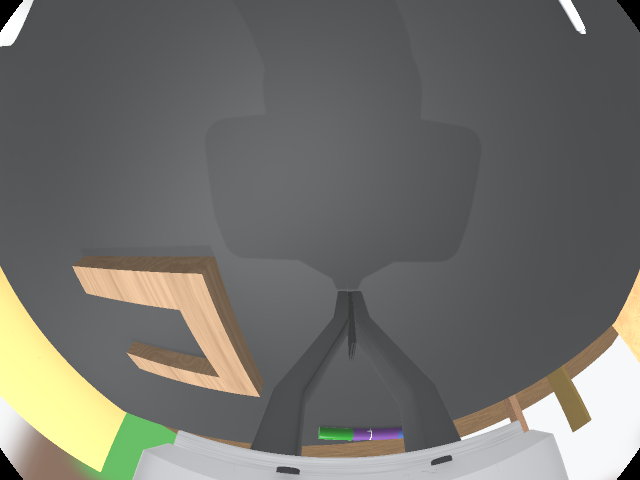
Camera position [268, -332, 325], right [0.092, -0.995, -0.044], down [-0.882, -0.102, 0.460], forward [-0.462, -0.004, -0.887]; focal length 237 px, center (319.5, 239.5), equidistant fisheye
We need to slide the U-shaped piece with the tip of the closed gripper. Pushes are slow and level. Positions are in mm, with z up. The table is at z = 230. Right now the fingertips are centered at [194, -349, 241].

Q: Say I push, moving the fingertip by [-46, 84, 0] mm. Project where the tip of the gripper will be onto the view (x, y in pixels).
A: [203, 335]

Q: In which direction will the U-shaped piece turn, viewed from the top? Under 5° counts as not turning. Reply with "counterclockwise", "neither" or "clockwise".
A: neither

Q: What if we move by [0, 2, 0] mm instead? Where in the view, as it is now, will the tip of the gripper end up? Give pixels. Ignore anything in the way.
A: [345, 300]

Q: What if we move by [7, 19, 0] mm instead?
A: [308, 285]
